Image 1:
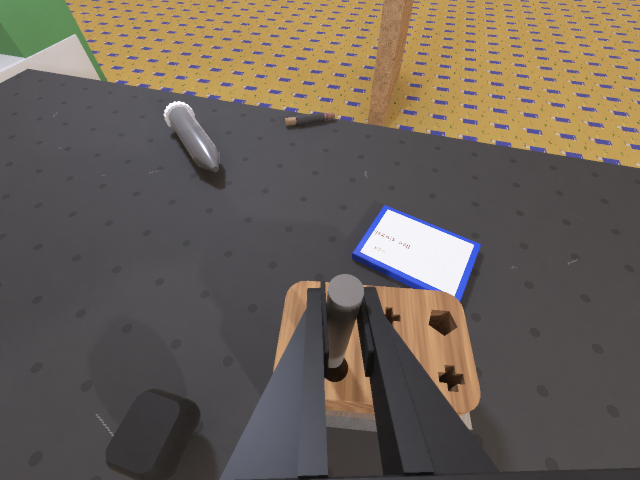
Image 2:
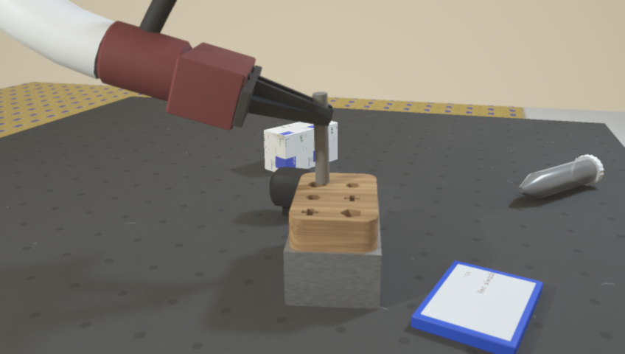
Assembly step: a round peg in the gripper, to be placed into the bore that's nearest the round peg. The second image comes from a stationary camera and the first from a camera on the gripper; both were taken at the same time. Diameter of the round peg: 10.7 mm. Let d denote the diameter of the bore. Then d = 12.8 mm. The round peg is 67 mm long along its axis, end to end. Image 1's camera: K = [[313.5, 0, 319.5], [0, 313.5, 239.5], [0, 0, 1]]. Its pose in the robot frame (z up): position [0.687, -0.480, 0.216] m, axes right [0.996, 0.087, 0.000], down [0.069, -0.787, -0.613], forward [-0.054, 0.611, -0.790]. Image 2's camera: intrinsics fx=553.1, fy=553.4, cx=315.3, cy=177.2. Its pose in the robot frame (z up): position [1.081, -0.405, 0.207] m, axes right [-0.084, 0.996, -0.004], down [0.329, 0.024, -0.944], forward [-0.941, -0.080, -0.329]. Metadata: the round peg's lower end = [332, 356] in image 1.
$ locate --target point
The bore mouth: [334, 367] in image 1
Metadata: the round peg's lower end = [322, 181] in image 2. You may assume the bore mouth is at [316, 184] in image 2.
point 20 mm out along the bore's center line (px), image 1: [336, 353]
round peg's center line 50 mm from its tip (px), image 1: [341, 313]
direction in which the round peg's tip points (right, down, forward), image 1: [-0.03, 0.59, 0.81]
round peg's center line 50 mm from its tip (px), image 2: [320, 117]
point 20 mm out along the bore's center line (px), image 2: [316, 159]
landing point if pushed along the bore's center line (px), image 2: [322, 184]
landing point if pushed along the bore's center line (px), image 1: [332, 357]
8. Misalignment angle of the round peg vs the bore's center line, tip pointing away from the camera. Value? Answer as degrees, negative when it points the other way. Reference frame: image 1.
+1
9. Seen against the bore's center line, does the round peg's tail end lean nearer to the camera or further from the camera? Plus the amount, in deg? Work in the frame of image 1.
nearer, 1°
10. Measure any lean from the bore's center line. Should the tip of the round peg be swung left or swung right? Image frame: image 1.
It should be swung right.
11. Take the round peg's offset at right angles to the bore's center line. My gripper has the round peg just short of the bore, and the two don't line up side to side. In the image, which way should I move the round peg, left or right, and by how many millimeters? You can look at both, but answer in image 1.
Right, 1.7 mm
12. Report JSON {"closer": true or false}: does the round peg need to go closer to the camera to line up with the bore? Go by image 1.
{"closer": true}
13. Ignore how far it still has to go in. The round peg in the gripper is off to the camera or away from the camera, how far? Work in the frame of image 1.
Away from the camera, 4.4 mm.
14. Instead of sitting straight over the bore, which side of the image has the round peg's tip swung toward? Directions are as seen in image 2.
Right
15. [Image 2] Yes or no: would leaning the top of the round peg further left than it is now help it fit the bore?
no
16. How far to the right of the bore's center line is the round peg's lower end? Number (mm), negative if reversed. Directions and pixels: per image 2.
+4.5
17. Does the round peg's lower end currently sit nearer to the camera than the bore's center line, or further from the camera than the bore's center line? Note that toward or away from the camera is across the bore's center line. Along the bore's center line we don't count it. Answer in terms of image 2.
further
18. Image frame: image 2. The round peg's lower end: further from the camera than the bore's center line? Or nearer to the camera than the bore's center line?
further
